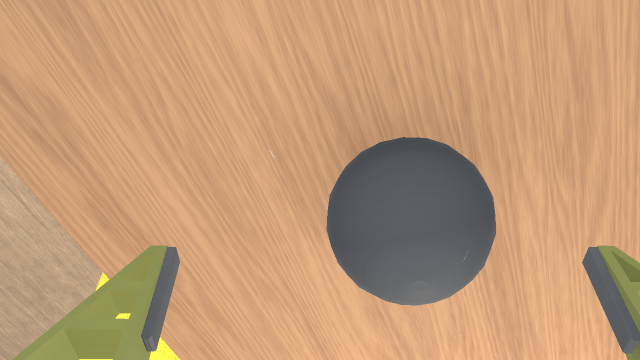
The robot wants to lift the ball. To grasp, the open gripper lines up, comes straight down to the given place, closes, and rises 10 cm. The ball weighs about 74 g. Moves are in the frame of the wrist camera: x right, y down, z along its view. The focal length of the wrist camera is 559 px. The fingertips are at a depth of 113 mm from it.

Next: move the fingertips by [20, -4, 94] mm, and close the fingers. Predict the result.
It's held firmly, and lifts cleanly.
